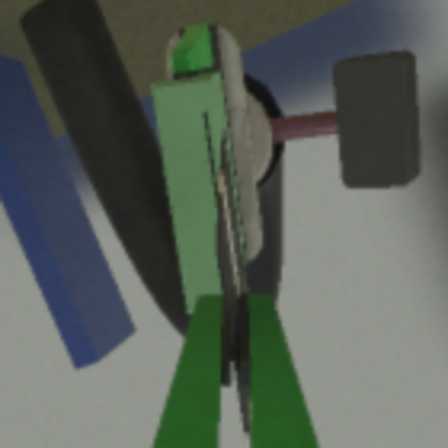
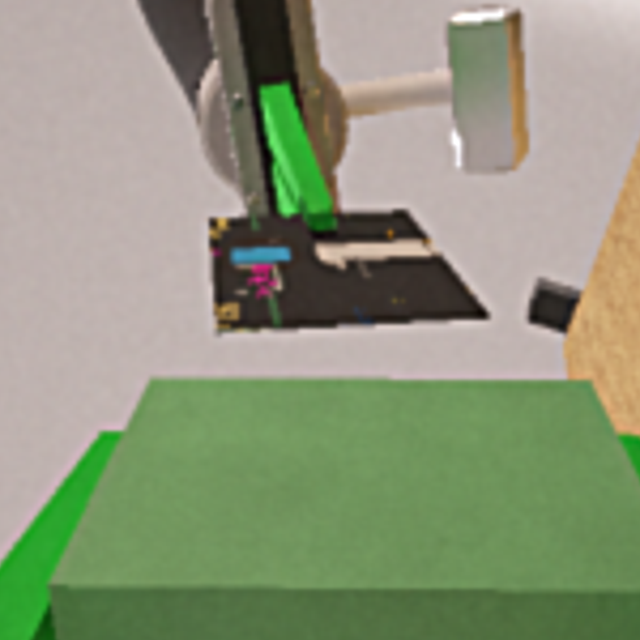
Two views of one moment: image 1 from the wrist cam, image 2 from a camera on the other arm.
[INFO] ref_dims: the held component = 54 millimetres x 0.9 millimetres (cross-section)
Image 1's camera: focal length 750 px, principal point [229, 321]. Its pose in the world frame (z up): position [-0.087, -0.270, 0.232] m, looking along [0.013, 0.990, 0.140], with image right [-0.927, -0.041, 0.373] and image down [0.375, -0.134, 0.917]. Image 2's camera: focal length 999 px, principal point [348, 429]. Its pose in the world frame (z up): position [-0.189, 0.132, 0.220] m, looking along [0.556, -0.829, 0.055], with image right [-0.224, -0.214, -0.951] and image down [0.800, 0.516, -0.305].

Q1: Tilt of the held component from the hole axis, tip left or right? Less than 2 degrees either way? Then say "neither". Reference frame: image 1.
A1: neither
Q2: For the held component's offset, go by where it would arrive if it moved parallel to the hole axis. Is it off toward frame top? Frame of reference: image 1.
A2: No
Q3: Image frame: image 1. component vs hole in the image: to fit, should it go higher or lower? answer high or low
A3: high
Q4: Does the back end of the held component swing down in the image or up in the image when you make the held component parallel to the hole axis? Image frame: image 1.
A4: up
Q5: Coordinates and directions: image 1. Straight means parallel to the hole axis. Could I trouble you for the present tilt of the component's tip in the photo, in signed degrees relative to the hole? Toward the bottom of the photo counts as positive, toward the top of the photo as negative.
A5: -9°
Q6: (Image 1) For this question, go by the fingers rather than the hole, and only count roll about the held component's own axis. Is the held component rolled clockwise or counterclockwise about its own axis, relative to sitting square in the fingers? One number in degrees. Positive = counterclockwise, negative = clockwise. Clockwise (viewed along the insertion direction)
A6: +7
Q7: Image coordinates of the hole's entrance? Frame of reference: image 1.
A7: [216, 196]
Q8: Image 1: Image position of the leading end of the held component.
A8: [235, 217]
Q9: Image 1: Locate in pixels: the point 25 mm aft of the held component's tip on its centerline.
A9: [236, 250]
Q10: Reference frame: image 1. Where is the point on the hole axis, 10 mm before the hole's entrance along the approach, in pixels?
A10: [215, 201]
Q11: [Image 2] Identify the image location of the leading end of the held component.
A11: [355, 324]
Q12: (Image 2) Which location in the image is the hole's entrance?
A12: [375, 396]
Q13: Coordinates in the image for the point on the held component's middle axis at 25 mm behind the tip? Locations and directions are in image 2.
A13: [338, 284]
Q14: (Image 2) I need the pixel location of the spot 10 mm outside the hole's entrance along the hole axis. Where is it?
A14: [375, 374]
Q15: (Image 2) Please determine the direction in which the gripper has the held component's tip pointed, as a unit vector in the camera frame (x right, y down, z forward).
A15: [0.14, 0.44, -0.89]
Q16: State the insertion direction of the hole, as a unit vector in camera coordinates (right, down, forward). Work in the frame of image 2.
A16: [-0.02, 0.45, -0.89]
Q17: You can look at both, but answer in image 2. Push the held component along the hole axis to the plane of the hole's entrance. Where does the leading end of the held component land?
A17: [353, 365]
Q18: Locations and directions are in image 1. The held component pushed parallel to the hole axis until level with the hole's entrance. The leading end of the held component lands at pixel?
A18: [236, 205]
